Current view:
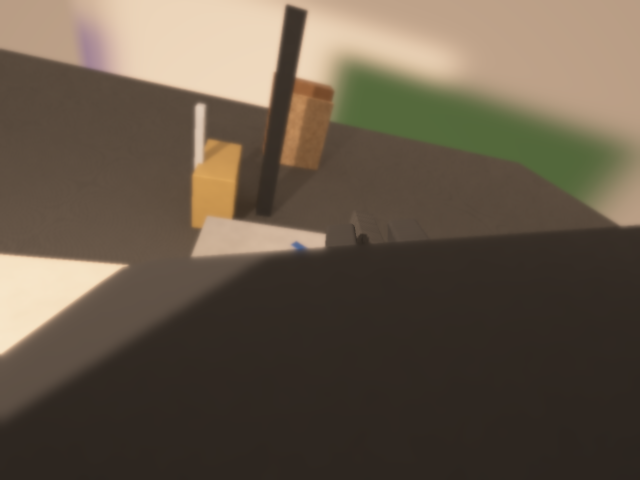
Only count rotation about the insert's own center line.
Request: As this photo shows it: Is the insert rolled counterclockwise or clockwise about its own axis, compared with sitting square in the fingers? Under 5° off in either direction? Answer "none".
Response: clockwise
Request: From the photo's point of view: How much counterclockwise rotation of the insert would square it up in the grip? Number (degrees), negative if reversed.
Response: 20
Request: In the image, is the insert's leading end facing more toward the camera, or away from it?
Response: away
